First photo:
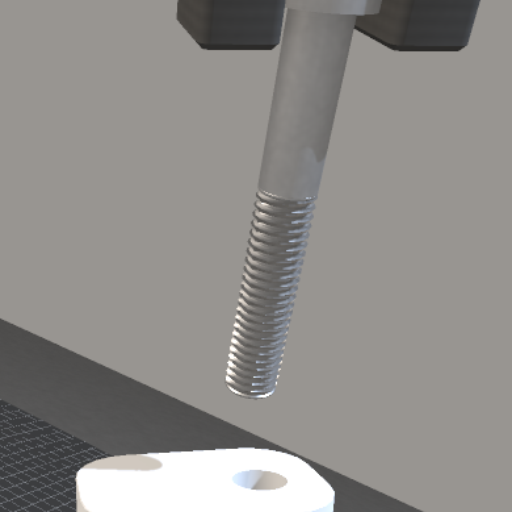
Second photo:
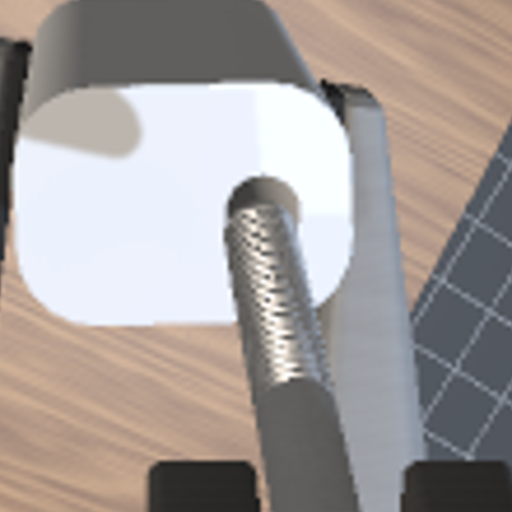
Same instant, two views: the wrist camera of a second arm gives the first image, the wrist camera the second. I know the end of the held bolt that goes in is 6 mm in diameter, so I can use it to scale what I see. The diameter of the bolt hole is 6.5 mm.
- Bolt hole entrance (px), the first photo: x=259, y=479
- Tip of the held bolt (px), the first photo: x=249, y=385
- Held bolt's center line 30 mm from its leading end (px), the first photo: x=303, y=107
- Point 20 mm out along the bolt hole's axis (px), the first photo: x=267, y=309
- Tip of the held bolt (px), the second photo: x=259, y=231
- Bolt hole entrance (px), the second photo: x=263, y=212
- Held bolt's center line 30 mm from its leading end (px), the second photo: x=310, y=483
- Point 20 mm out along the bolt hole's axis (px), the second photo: x=285, y=279
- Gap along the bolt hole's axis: 11.1 mm
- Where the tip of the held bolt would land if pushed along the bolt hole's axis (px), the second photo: x=249, y=197
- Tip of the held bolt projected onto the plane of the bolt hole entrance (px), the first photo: x=246, y=476
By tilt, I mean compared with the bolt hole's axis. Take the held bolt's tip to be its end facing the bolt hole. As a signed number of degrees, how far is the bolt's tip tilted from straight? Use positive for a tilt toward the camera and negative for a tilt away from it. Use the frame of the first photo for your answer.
-17°
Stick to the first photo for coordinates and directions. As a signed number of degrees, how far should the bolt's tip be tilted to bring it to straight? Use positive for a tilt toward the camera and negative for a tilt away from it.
+17°
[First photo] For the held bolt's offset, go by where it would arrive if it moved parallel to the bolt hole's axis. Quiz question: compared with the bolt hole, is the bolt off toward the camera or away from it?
Away from it
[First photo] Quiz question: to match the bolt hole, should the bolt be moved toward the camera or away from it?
Toward it
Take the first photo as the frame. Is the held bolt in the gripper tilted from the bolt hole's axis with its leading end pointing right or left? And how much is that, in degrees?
Left, 7°
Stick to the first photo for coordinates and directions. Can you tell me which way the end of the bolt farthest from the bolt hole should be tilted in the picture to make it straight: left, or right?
Left
